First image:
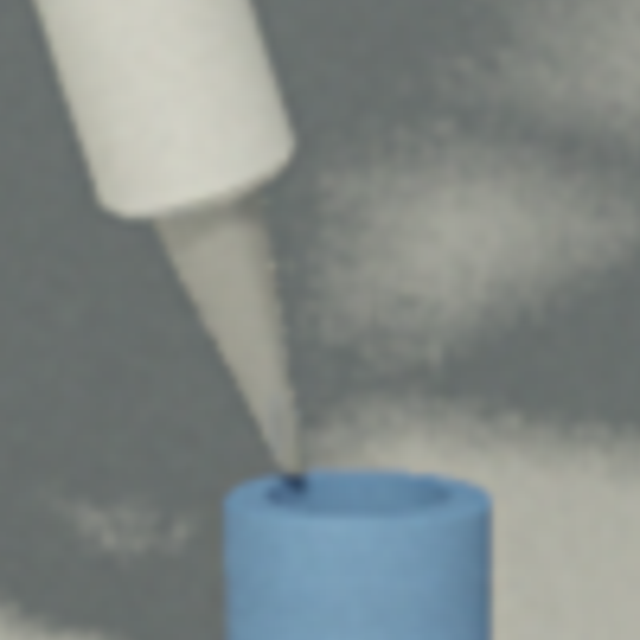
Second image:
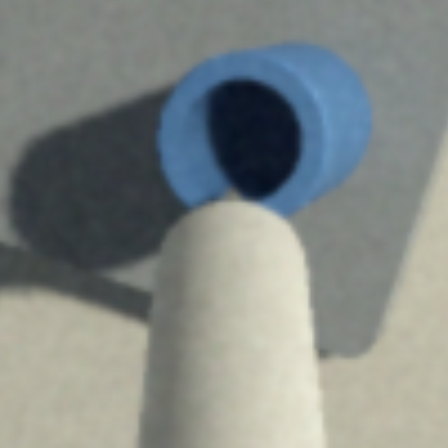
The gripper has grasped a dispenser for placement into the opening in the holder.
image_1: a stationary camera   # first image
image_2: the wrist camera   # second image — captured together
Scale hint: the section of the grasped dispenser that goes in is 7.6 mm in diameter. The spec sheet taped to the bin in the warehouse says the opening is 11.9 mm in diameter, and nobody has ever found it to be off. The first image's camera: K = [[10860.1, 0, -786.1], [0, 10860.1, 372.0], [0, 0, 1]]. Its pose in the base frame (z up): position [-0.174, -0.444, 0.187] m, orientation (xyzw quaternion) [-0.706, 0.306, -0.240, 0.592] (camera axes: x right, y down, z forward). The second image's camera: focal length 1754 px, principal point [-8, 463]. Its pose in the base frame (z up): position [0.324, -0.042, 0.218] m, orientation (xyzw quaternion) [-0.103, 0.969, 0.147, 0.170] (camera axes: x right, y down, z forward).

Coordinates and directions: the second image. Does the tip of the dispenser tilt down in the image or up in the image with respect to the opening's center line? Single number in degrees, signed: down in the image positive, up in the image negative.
-11.2

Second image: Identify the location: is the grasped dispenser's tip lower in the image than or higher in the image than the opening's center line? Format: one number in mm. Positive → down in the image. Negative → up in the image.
5.1

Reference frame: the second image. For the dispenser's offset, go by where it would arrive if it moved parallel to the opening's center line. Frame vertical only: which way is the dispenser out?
Toward the bottom

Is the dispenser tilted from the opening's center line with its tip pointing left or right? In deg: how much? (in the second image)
13.7 deg left

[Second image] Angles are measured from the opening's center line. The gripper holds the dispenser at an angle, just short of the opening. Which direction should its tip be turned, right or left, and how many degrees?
Right, 13.7 degrees

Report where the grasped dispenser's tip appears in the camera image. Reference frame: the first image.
[292, 466]

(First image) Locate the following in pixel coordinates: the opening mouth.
[358, 494]

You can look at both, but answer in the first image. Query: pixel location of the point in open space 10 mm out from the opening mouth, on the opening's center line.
[358, 340]

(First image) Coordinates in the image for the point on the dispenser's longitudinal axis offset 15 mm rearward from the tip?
[223, 251]

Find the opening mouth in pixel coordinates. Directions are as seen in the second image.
[240, 141]

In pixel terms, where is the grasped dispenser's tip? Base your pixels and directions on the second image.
[230, 196]

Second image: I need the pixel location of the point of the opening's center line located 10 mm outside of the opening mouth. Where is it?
[215, 151]

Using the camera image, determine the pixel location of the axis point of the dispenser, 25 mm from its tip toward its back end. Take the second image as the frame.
[230, 290]

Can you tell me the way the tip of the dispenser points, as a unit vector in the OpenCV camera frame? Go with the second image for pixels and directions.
[0.12, -0.45, 0.89]

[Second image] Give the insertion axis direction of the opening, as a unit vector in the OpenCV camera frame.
[0.36, -0.25, 0.90]

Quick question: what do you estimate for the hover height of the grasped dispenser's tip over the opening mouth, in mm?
1.2

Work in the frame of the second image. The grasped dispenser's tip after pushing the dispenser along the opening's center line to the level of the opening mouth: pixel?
[233, 195]

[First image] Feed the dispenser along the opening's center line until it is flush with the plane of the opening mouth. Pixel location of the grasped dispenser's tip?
[292, 485]

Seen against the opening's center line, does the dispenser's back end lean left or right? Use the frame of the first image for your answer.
Left

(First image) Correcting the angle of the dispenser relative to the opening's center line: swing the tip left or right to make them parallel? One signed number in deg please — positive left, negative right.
16.6
